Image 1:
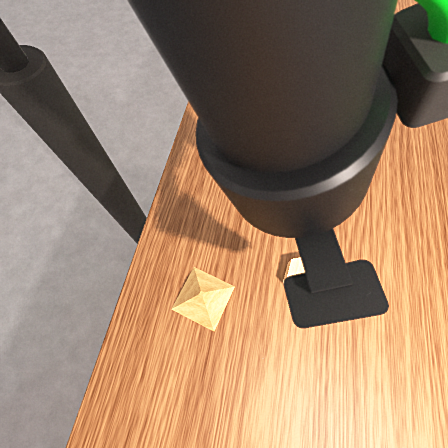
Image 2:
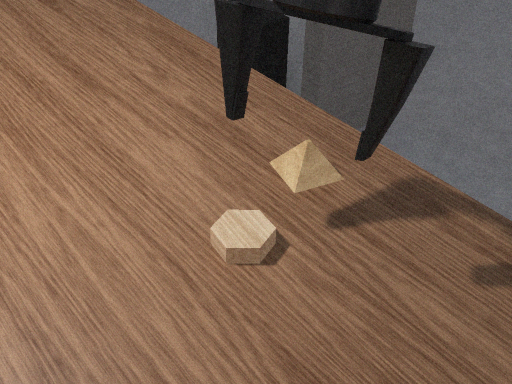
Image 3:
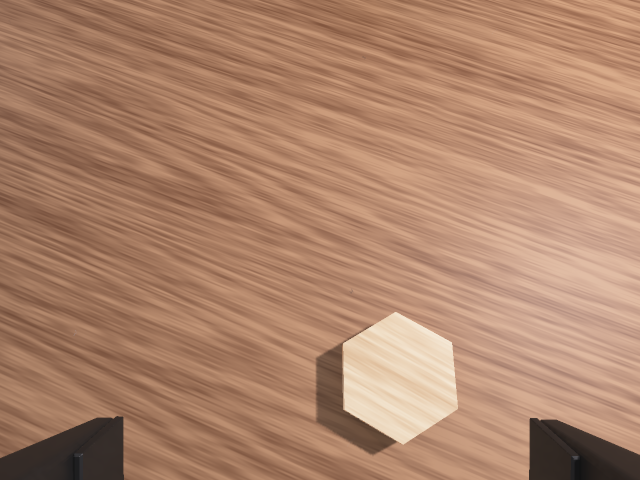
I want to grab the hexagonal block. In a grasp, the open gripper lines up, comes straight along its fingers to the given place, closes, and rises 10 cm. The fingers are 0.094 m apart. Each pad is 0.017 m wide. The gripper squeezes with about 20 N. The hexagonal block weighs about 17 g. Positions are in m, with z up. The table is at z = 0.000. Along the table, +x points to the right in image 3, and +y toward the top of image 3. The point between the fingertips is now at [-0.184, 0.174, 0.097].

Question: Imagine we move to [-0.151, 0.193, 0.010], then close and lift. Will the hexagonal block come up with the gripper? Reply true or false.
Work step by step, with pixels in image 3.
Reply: Open fingertips: [291, 384] and [521, 385]
Their height above the table: 0.010 m
Way in: clear.
The fingers overlap it by 0.010 m from their tips.
Width at the pads: 0.044 m
Once gripped, the pads press on it head-on.
Weight: about 17 g
Center of mass: [396, 376]
The pads can hold that.
Answer: true
